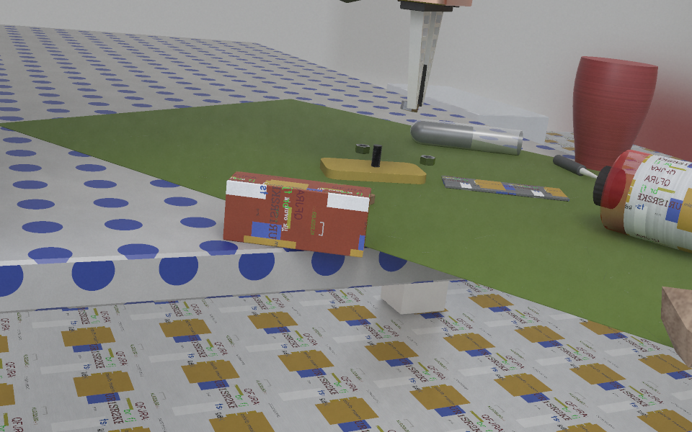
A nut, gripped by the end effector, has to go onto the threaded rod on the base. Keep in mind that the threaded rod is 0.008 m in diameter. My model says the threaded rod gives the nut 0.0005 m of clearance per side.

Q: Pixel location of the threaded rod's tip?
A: (377, 145)

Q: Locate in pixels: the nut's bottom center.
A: (408, 110)

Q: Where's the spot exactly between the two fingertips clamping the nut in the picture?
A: (415, 106)

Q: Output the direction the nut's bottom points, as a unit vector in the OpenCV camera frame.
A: [-0.22, 0.95, 0.22]

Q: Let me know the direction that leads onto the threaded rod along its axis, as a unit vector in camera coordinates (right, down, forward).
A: [-0.11, 0.95, 0.29]

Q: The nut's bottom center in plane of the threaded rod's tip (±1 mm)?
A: no

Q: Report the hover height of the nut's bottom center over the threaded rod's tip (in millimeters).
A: 34.2

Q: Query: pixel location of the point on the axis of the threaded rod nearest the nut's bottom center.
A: (382, 105)

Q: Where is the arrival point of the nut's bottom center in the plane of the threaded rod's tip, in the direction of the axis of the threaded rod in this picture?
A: (403, 151)

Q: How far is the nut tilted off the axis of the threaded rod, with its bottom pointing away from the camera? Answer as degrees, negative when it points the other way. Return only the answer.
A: -5

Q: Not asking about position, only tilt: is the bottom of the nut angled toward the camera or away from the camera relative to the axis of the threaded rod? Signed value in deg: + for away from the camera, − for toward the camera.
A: -5

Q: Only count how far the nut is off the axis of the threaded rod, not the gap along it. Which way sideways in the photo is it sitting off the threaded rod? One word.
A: right

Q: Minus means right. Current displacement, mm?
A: -21.8 mm

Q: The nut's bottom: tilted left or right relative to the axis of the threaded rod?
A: left

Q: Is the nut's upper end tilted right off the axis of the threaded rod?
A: yes

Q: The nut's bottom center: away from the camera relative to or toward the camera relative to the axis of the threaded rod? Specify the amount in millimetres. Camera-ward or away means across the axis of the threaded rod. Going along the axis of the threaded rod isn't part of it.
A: Unclear from this view: probably between 15.0 mm toward and 4.0 mm away. I'd look again from closer, or from another side.

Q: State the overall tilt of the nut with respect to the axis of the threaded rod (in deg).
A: 8
